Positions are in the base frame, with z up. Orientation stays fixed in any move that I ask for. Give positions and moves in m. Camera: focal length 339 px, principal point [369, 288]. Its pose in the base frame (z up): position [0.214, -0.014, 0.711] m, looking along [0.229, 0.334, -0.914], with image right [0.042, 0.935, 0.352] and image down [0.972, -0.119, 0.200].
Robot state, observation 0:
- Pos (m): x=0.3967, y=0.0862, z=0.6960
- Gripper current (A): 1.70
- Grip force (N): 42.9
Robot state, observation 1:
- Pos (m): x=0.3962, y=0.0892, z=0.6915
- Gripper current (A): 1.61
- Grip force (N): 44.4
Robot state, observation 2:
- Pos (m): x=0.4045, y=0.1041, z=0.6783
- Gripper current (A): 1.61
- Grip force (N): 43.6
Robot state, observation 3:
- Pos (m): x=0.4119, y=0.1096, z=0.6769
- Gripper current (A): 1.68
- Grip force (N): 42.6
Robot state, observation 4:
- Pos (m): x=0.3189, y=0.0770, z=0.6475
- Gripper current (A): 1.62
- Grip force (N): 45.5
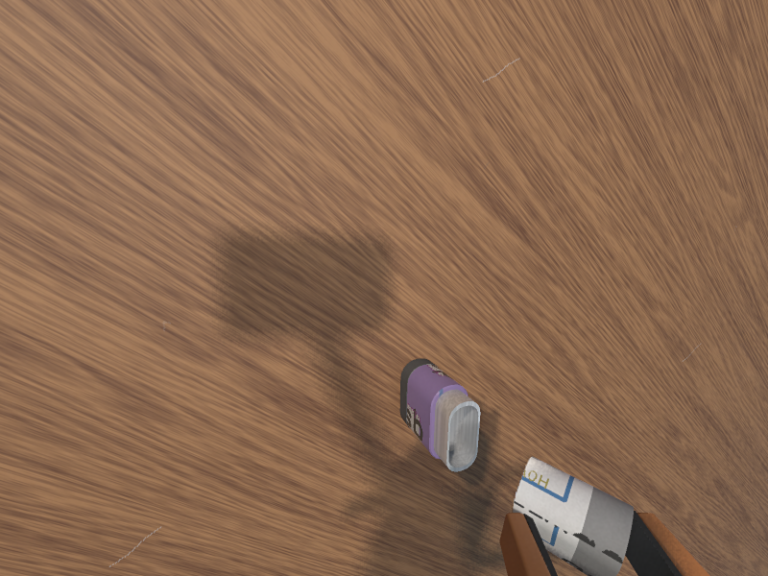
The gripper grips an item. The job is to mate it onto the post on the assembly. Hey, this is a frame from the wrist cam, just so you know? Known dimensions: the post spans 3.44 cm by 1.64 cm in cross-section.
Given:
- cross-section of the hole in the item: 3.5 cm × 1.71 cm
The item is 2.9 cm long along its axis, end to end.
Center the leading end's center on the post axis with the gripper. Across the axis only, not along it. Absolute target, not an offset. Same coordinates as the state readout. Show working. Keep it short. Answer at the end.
Now at x=0.3189, y=0.0770, z=0.6475
Move by x=-0.0031, y=-0.0032, z=0.0000
x: 0.3189 - 0.0031 = 0.3158
y: 0.0770 - 0.0032 = 0.0738
z: 0.6475 + 0.0000 = 0.6475
Answer: x=0.3158, y=0.0738, z=0.6475

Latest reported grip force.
45.5 N

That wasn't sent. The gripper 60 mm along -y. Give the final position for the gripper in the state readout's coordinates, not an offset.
x=0.3189, y=0.0170, z=0.6475
